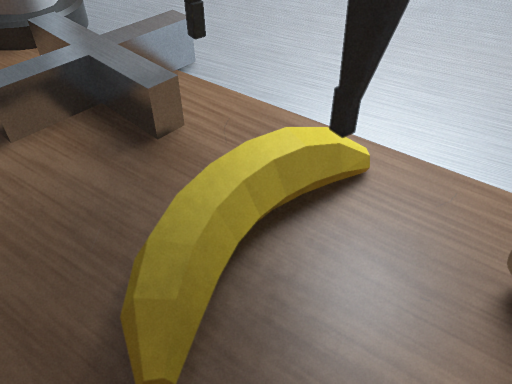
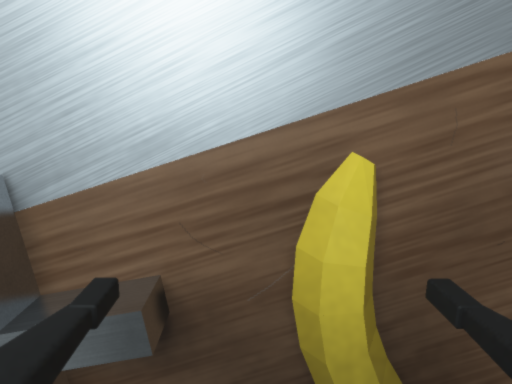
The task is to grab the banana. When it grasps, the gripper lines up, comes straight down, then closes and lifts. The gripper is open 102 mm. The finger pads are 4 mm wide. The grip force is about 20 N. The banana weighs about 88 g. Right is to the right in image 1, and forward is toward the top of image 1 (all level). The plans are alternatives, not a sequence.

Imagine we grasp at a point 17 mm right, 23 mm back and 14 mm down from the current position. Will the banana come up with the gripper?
No

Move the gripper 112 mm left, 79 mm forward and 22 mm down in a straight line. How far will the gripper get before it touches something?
About 101 mm

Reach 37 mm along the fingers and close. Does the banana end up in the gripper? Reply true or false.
true

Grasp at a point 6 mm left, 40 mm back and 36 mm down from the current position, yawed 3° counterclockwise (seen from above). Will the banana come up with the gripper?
Yes.

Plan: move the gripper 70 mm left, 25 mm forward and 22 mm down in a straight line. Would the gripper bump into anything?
Yes
